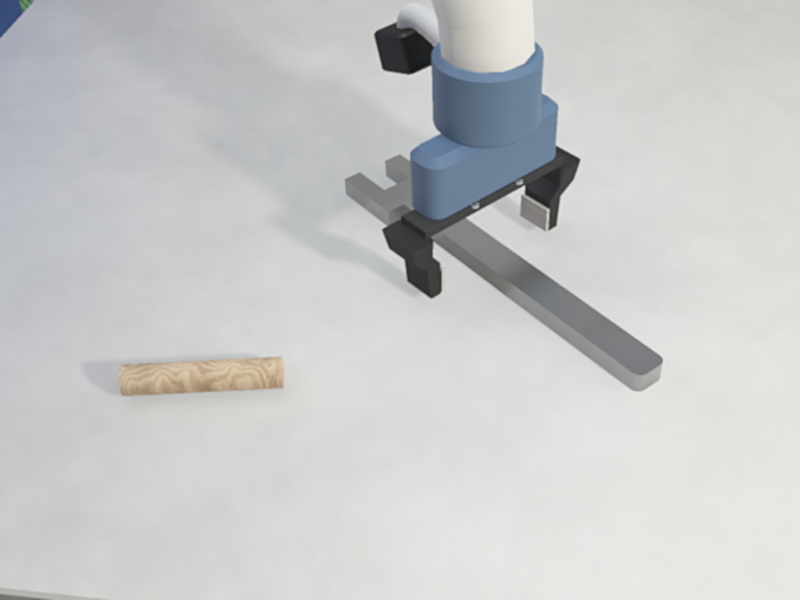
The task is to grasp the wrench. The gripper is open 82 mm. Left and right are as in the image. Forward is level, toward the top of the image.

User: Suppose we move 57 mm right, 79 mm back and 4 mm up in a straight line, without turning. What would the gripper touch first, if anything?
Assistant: Nothing
